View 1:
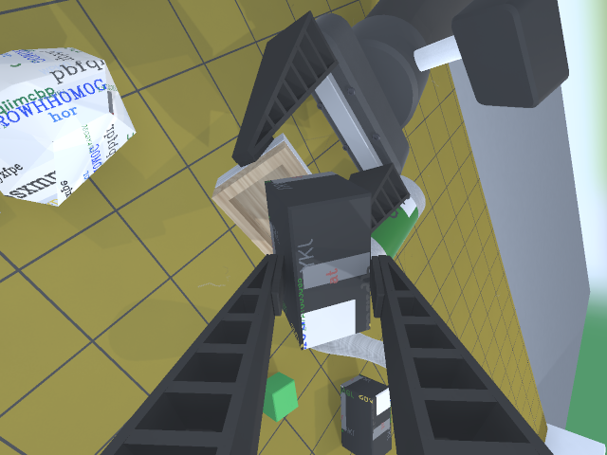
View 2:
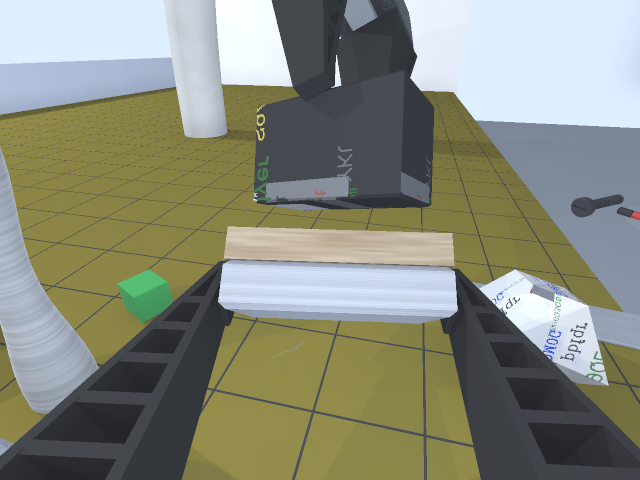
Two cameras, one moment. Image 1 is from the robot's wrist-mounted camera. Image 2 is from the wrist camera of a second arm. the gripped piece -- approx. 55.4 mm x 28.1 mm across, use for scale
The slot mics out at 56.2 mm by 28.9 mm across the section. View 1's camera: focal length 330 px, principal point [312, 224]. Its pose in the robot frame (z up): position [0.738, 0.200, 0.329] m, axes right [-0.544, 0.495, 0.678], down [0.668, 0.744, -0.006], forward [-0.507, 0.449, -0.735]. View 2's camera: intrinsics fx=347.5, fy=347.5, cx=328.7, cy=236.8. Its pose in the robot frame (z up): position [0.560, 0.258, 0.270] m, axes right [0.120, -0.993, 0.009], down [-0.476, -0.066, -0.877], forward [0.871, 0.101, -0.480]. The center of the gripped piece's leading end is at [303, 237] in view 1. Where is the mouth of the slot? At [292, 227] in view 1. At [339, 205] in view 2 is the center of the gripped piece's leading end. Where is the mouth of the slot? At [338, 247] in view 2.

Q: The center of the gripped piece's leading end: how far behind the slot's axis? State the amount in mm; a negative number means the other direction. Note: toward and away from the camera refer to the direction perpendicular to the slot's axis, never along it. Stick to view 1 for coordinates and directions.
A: -2
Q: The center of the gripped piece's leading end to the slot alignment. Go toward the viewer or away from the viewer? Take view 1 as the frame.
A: Away
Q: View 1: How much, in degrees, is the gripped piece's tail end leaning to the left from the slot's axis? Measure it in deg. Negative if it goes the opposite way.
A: -14
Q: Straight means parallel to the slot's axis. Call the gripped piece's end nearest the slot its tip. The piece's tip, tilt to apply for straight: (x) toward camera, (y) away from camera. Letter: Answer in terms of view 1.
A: x
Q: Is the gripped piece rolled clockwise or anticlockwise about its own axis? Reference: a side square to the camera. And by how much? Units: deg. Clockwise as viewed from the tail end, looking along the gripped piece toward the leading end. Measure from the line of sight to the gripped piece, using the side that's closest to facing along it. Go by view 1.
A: Clockwise, 31 degrees
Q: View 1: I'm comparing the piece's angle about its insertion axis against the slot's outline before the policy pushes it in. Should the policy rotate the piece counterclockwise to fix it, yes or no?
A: Yes.
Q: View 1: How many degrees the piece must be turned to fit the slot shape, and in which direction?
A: 31° counterclockwise
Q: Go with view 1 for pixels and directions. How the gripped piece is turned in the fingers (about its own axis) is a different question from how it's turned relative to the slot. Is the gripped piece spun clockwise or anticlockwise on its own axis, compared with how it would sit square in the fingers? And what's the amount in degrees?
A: Anticlockwise, 3 degrees
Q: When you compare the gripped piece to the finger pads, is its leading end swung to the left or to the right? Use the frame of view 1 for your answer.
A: Left
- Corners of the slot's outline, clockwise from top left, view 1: [228, 200], [282, 164], [347, 250], [300, 278]
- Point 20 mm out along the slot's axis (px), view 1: [295, 251]
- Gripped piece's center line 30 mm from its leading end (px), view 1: [329, 270]
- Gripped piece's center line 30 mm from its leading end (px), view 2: [342, 119]
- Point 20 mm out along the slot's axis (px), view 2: [340, 194]
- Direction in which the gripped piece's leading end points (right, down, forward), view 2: [-0.04, 1.00, -0.02]
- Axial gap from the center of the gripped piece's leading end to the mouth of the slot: 14 mm
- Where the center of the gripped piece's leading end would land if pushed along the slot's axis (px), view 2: [338, 243]
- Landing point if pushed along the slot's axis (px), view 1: [300, 221]
